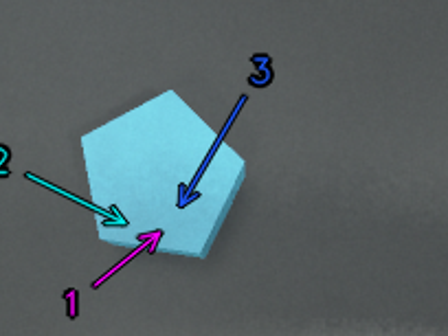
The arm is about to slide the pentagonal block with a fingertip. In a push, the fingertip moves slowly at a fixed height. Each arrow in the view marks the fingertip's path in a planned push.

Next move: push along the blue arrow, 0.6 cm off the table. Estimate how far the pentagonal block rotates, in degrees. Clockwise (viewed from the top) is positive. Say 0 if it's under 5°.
37
